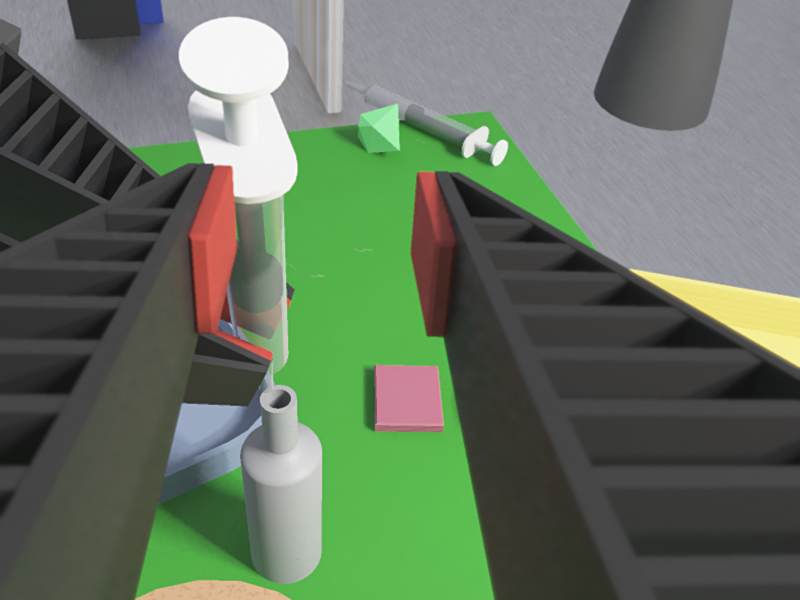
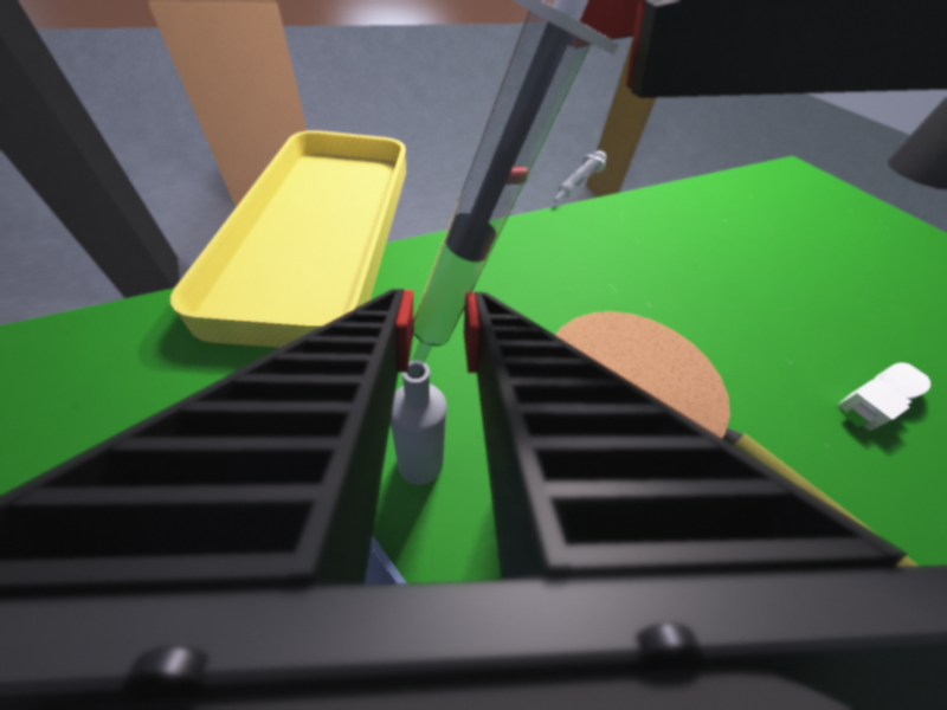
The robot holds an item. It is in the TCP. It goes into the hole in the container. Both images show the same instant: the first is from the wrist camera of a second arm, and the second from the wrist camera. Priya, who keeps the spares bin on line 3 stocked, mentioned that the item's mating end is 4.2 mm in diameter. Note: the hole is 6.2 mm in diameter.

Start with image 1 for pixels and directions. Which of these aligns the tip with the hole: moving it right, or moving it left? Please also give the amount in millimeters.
Right, 2.8 mm
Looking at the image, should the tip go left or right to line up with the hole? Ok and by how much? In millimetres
Right, 2.8 mm
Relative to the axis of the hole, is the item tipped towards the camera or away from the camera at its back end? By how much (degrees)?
Towards, 17 degrees
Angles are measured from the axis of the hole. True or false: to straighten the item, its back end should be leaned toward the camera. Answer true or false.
false
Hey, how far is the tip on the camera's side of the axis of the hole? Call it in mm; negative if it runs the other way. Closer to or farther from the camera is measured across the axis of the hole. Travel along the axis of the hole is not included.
-1.3
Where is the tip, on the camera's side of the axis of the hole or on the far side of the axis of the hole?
Far side
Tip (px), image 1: (266, 386)
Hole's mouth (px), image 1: (278, 398)
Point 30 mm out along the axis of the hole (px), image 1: (273, 310)
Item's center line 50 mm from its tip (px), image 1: (255, 280)
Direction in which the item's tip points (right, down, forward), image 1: [-0.10, 0.50, 0.86]
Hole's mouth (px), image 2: (415, 371)
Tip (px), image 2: (413, 372)
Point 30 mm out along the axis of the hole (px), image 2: (412, 303)
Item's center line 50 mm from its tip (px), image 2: (471, 235)
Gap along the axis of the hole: 3.4 mm
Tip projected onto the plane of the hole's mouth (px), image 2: (413, 378)
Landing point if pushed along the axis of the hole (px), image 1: (266, 395)
